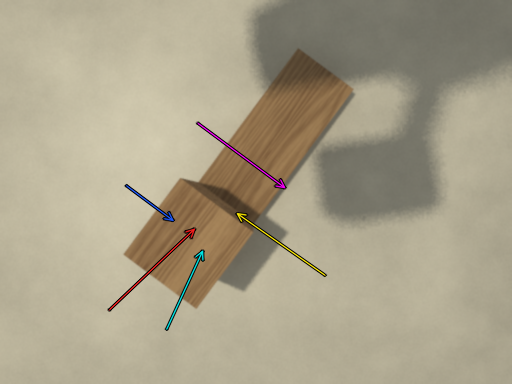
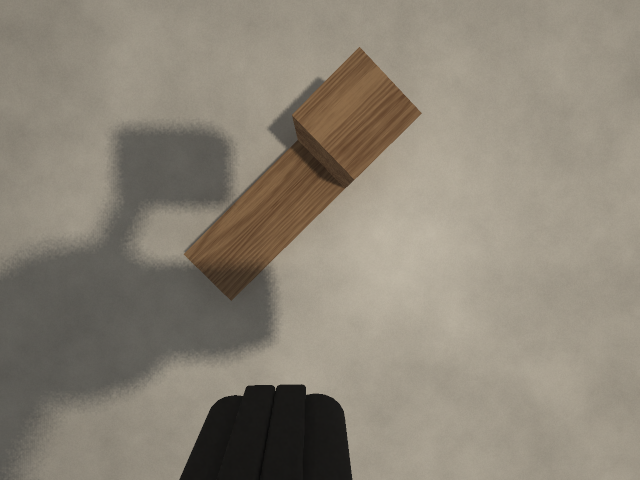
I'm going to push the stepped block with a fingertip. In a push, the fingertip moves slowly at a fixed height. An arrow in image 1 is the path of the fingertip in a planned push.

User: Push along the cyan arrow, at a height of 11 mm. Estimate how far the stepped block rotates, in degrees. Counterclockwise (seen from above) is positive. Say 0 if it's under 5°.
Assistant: 0
